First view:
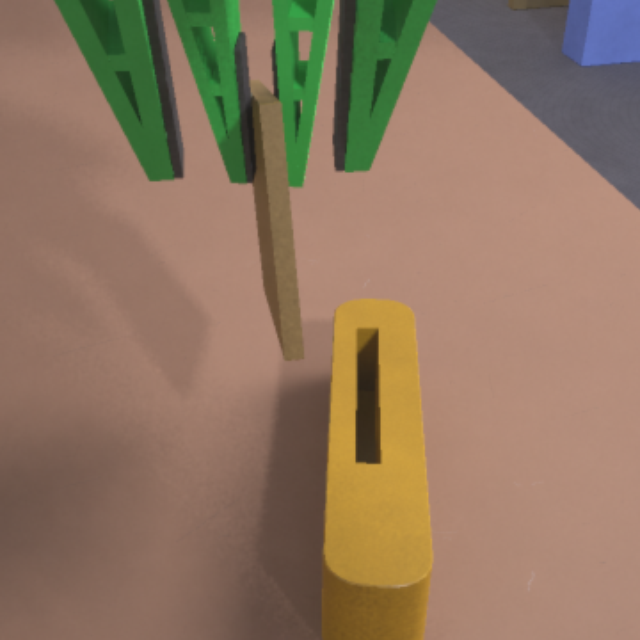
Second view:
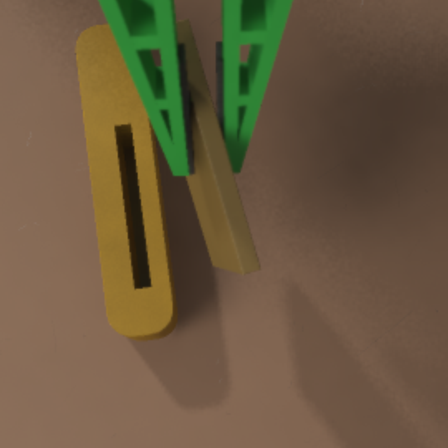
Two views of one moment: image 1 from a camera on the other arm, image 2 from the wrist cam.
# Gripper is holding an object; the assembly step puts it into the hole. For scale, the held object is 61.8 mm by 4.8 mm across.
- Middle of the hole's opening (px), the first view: [367, 389]
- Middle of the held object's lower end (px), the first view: [282, 320]
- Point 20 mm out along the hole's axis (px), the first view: [370, 328]
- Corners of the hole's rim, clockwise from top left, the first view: [356, 327], [378, 328], [381, 464], [355, 463]
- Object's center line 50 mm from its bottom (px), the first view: [262, 128]
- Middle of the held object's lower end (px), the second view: [193, 176]
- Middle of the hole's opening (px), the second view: [132, 205]
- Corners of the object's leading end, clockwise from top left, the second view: [158, 87], [172, 83], [225, 261], [212, 265]
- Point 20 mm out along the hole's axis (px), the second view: [125, 188]
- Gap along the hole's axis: 22.1 mm
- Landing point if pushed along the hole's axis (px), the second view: [194, 195]
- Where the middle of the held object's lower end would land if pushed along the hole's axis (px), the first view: [282, 388]
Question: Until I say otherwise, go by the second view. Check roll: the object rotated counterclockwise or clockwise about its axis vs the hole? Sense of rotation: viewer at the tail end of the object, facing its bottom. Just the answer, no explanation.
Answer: Counterclockwise
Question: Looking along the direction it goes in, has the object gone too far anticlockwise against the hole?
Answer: Yes
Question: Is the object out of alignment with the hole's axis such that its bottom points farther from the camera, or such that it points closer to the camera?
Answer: Farther
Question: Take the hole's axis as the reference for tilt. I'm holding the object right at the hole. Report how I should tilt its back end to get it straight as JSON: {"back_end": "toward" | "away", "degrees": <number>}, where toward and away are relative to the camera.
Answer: {"back_end": "away", "degrees": 14}
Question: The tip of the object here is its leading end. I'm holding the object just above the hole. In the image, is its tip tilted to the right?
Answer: No
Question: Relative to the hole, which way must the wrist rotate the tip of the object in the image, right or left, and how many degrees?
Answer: Right, 4 degrees
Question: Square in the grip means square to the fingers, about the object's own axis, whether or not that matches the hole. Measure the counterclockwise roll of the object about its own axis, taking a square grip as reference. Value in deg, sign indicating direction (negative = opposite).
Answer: 14
